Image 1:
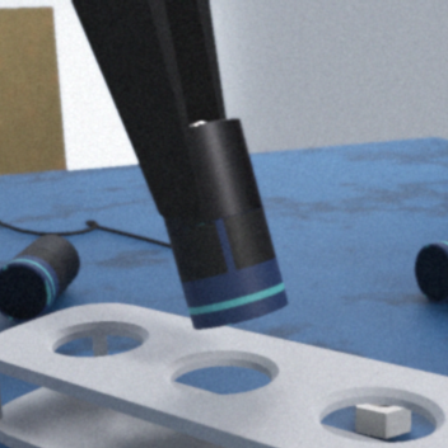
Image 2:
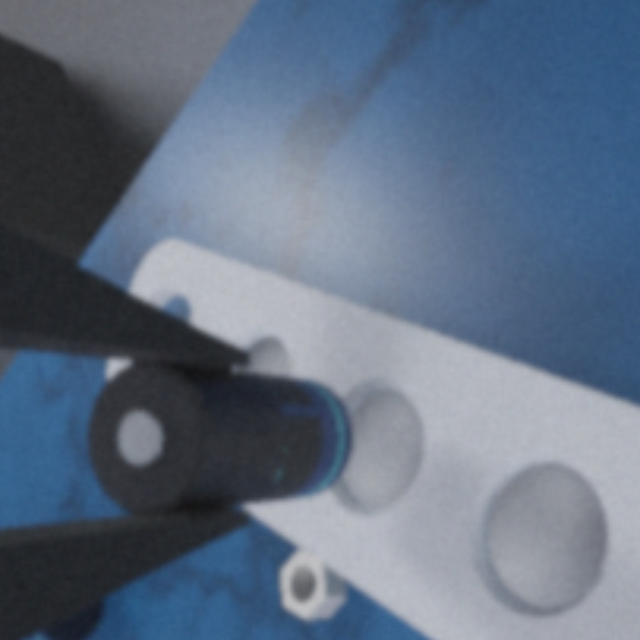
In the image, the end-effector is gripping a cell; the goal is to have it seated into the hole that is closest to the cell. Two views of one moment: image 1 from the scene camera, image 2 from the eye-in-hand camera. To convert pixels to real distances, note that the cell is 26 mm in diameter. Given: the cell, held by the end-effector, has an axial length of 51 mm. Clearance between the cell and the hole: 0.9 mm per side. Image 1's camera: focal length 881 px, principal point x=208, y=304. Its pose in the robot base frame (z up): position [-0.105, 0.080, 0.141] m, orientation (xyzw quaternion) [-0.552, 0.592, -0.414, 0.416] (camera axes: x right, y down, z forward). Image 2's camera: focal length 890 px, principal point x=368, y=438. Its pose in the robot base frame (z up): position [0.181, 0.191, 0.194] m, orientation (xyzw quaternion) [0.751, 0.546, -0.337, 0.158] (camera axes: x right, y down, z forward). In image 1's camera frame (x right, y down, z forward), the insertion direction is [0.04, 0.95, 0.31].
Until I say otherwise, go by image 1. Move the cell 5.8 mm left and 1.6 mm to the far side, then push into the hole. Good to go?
No. Tilt the cell's tail end 13 deg right and 12 deg to the near side, pivoting on its tip. Then make that move, and guide it straight in.
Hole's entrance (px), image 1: x=221, y=371
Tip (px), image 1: x=241, y=316
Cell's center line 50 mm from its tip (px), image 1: x=191, y=131
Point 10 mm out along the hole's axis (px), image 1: x=219, y=336
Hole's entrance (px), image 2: x=371, y=446
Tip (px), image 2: x=300, y=438
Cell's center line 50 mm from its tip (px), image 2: x=144, y=438
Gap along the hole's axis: 16.1 mm
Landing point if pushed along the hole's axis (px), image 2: x=352, y=447
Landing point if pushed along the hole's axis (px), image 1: x=242, y=372
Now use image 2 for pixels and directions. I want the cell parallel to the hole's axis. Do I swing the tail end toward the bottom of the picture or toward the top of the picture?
Up
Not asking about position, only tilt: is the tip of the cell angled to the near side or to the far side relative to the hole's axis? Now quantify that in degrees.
Far side, 17 deg
